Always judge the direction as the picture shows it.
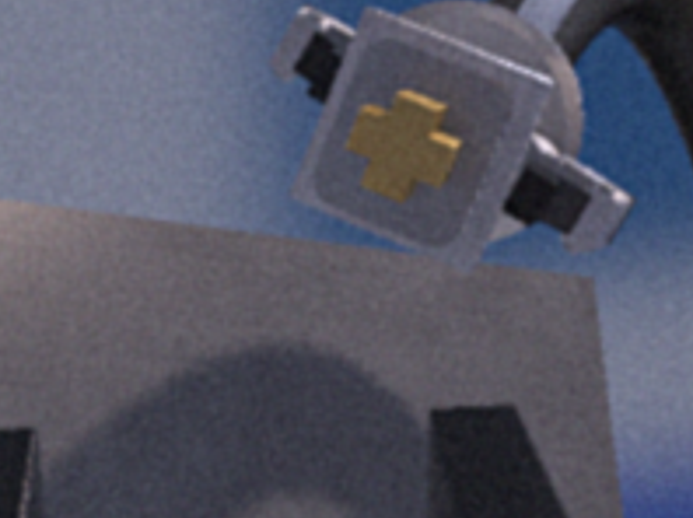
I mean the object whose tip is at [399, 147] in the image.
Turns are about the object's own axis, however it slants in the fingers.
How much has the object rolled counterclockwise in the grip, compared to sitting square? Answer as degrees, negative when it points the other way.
+8
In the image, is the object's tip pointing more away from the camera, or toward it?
toward
